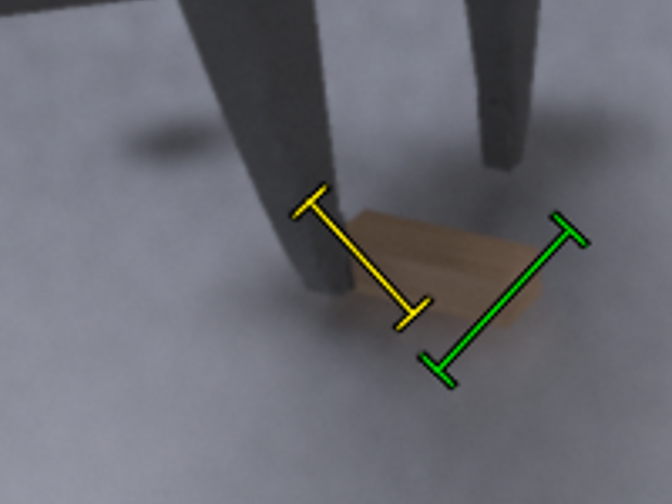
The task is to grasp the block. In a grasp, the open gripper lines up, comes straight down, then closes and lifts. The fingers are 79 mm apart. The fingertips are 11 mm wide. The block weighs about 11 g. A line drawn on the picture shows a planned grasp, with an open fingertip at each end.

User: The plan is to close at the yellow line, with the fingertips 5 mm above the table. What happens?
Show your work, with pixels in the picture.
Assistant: Open fingertips: (309, 201) and (413, 313)
Way in: clear.
The fingers overlap it by 10 mm from their tips.
They meet a corner or a slope.
That's too steep for friction to hold.
Answer: It slips out as the fingers close.
